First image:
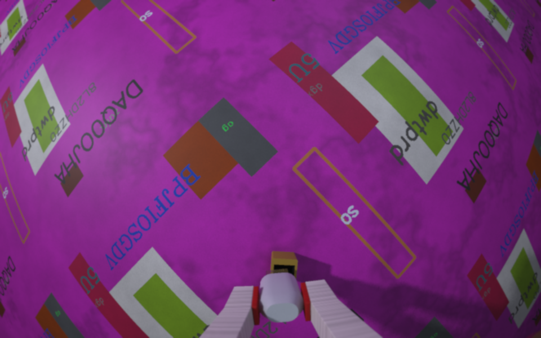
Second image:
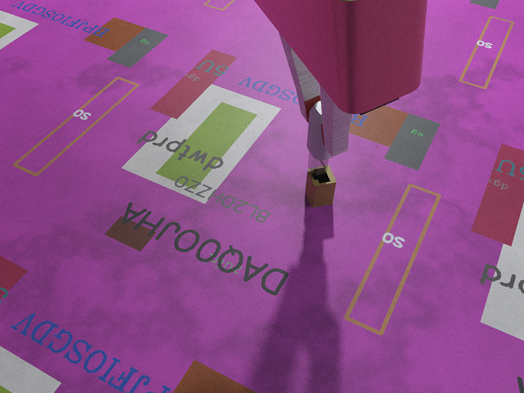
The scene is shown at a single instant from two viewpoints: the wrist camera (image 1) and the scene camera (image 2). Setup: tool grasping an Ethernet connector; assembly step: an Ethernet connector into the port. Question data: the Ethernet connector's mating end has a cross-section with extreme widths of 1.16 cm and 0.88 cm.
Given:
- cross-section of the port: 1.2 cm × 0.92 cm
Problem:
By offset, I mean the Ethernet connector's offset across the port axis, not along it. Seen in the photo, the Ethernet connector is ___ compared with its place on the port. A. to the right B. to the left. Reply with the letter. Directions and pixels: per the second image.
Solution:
B
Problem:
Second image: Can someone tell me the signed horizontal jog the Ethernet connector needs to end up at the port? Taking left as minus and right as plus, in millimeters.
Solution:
+3.1 mm
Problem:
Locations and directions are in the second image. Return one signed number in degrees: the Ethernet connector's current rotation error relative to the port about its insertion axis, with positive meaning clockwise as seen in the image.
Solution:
-8.3
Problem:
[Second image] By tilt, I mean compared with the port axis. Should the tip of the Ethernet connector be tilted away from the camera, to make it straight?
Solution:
No
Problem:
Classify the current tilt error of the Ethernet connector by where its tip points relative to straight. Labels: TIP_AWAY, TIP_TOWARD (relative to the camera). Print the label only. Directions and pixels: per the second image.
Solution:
TIP_AWAY
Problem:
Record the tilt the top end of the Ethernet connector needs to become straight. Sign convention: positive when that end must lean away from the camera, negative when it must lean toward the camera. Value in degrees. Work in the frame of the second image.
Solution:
1.7°
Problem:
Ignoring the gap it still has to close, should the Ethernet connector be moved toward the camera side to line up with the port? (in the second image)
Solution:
Yes
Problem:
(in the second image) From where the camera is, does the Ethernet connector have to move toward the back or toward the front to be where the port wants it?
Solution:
front
